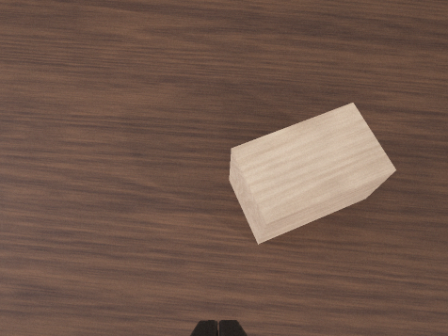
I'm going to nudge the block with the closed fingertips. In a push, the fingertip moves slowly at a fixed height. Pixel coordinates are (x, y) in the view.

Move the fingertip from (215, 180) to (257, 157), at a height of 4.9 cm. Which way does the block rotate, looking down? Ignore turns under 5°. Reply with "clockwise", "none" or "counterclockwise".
clockwise

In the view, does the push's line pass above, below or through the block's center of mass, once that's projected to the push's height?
Above it

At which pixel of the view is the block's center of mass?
(304, 175)

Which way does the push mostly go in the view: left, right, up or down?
right
